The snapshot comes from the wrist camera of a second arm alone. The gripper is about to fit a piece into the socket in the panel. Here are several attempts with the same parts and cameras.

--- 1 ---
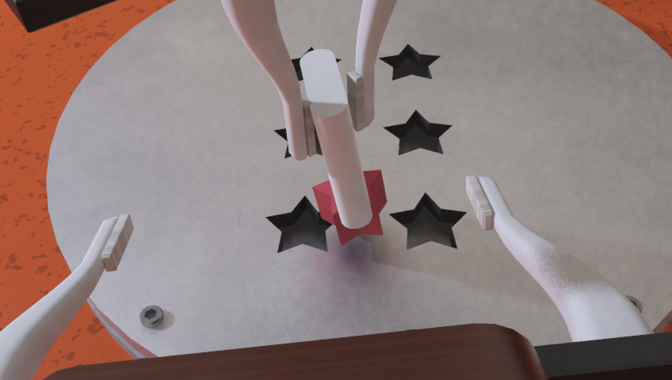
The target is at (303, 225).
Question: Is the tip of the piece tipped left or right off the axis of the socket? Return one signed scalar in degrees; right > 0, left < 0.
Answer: +8

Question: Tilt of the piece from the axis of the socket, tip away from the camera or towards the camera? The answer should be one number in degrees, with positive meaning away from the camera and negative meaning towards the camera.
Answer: +1

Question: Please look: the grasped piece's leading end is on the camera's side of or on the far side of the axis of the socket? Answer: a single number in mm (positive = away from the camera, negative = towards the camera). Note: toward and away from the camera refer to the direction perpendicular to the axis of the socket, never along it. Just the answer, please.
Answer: -3.4

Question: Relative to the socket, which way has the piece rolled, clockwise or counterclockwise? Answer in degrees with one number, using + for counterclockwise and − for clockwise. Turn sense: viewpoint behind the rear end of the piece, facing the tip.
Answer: +10
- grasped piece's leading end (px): (356, 219)

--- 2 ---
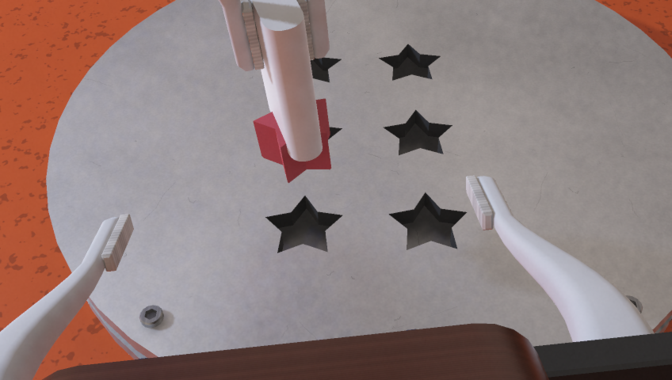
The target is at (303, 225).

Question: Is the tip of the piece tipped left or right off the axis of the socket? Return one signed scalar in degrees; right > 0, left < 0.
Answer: +3

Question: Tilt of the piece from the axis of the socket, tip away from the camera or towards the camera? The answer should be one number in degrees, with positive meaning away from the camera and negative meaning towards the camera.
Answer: +4

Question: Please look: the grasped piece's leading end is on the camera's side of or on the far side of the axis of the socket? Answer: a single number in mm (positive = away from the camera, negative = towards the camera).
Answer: +1.7

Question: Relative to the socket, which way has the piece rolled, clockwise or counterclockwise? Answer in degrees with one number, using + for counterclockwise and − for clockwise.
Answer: +20
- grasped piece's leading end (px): (300, 155)

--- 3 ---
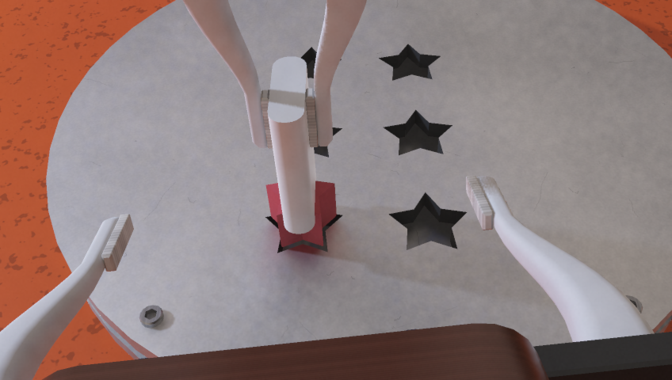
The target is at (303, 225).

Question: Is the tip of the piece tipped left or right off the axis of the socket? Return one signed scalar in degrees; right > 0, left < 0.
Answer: 0

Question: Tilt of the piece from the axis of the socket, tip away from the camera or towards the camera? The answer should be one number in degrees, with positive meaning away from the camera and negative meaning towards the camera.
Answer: 0

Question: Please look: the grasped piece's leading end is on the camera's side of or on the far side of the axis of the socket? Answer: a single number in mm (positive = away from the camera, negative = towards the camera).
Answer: 0.0

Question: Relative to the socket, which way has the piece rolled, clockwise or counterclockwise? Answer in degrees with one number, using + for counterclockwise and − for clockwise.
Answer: 0
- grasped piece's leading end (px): (303, 225)

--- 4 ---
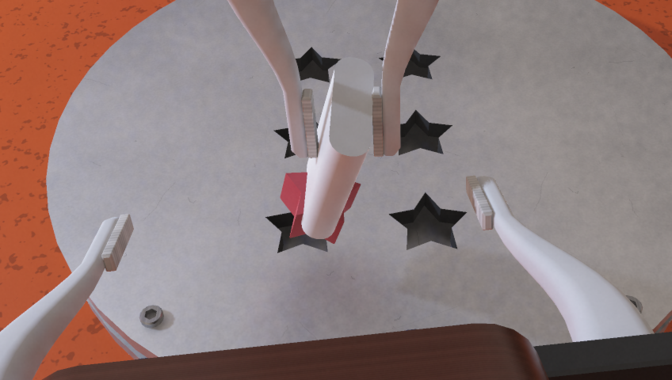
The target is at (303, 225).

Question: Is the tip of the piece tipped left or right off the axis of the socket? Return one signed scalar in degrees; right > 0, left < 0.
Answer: -11

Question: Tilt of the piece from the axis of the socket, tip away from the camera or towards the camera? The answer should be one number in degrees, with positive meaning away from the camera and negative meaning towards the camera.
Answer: +16

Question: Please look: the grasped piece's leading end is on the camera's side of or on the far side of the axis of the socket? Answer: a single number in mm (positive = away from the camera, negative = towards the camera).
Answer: -8.9

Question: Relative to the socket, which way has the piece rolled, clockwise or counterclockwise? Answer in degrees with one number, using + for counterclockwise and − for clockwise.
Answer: -3
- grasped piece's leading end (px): (314, 214)

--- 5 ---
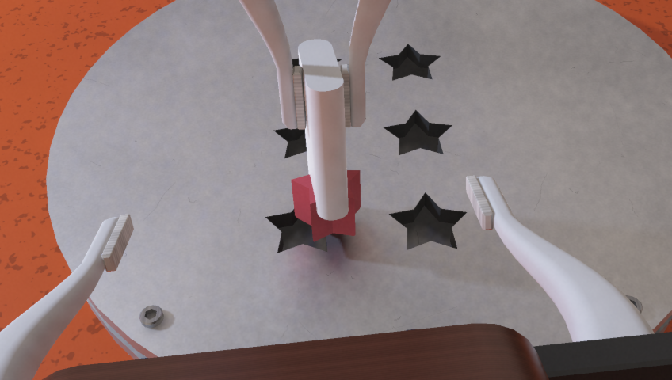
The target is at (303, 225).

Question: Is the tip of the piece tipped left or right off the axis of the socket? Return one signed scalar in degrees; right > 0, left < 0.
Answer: -1

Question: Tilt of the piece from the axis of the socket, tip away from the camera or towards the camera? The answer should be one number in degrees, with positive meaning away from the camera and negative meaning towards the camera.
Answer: -7

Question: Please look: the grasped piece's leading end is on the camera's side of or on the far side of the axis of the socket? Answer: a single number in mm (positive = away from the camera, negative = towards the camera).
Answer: -1.9

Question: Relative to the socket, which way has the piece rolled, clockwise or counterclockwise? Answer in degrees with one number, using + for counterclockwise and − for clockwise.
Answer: +10
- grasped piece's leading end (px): (329, 220)

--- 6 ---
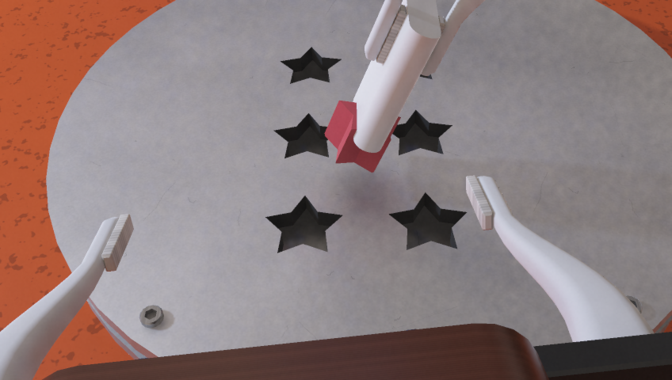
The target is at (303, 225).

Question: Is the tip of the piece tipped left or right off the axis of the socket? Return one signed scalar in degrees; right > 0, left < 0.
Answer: -21

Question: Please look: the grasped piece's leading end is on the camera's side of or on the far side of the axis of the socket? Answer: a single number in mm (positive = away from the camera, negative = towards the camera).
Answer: +21.0

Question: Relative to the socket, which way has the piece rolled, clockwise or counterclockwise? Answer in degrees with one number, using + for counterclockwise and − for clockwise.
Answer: -1
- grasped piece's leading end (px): (353, 150)

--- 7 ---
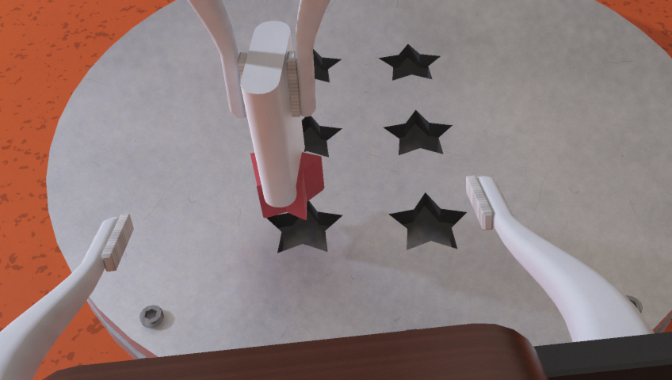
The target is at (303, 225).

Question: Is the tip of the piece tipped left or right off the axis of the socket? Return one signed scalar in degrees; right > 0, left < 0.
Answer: +1

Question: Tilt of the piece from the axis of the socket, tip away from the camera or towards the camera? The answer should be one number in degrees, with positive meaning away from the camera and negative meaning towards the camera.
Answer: +4

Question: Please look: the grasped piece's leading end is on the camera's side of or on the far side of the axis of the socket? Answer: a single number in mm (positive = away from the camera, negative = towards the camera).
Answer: +1.4

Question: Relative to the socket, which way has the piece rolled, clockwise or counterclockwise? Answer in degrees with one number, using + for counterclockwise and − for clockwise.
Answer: -6
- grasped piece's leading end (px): (289, 196)

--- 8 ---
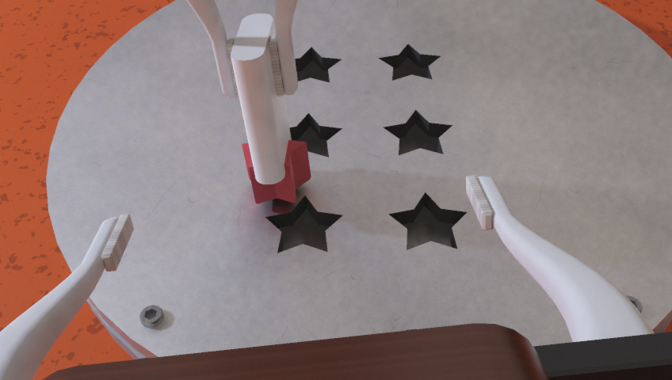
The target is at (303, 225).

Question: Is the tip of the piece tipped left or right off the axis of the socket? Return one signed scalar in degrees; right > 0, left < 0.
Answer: +1

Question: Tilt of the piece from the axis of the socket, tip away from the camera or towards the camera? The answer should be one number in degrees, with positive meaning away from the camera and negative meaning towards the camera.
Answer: -7

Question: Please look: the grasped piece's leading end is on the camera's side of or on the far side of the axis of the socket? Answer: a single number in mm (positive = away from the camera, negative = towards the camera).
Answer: +15.6

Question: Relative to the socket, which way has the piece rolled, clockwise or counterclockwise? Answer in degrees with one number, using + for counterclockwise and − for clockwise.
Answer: -3
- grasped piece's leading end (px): (279, 186)
